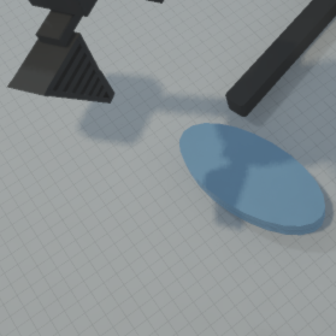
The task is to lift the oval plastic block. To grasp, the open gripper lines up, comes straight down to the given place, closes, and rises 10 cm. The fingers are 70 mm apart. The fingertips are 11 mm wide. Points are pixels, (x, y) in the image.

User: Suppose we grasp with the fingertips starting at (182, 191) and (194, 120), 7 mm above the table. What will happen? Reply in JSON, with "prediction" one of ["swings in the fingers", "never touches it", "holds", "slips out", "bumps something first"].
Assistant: {"prediction": "slips out"}
